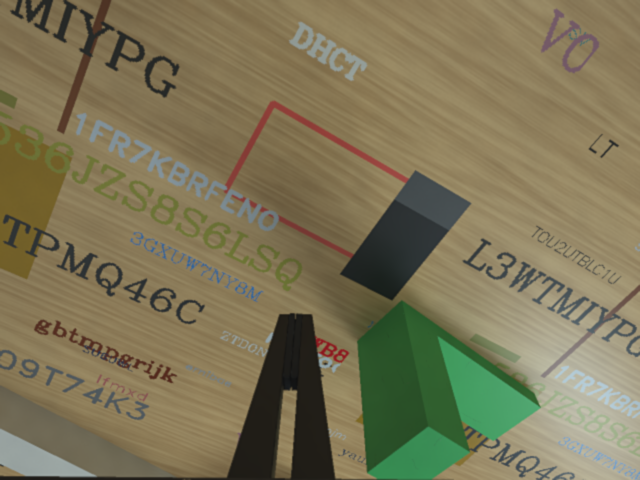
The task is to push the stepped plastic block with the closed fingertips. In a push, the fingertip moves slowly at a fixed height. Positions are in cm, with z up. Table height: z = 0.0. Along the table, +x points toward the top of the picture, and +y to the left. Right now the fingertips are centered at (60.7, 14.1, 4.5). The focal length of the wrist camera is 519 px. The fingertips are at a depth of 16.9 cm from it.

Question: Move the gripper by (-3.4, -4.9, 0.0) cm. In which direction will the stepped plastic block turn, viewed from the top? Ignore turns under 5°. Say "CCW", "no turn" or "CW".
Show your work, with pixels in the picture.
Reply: The push goes from (296, 319) to (436, 396).
In the picture, it goes mostly right.
The center of mass is at (426, 386). Projected to the push's height, it's at (435, 428).
The push's line passes above the center of mass.
Pushing right, above the center of mass, turns it clockwise.
Answer: CW
